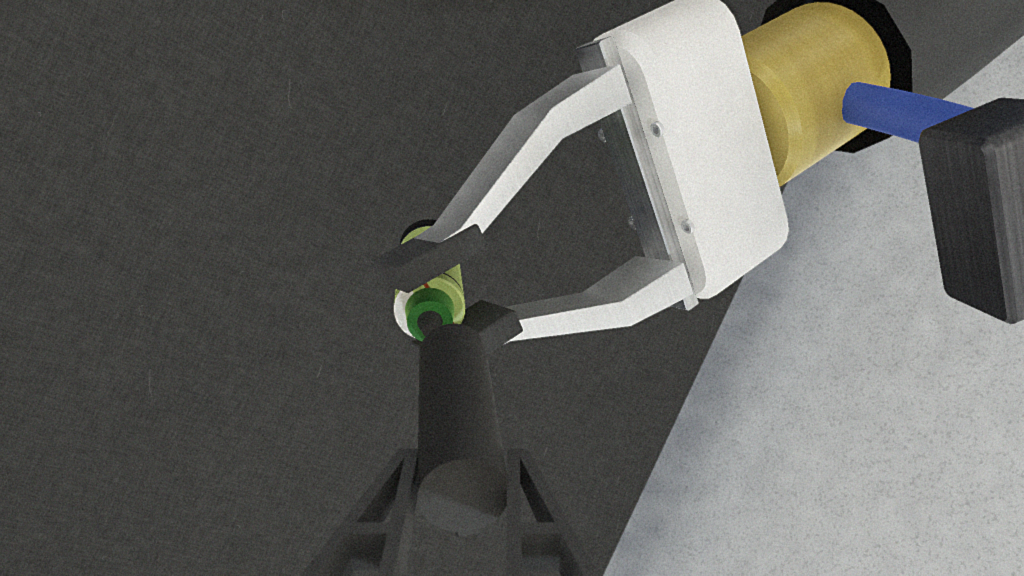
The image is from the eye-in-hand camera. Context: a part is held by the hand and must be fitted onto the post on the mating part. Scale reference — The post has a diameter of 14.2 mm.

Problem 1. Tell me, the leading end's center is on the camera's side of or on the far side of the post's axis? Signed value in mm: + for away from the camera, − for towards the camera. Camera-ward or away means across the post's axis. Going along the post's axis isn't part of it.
+2.4

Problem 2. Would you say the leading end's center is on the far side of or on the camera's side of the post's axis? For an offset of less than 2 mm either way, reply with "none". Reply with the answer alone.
Far side

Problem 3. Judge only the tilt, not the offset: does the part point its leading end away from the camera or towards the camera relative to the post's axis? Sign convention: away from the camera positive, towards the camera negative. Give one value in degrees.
-1

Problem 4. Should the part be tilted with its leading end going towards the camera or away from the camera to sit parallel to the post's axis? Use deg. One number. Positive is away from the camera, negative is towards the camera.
+1
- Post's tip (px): [430, 330]
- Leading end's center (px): [452, 352]
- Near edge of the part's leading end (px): [451, 323]
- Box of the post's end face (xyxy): [422, 323, 438, 337]
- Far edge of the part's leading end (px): [453, 381]
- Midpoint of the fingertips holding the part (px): [463, 461]
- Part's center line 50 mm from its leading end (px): [462, 477]
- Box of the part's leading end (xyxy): [419, 323, 485, 380]
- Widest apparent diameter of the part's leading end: 66 px
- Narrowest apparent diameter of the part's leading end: 58 px
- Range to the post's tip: 18.7 cm
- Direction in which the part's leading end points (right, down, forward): [-0.12, -0.40, 0.91]
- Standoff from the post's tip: 8.7 mm
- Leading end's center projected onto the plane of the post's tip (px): [451, 337]
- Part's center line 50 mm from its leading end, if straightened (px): [462, 475]
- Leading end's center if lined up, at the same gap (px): [430, 345]
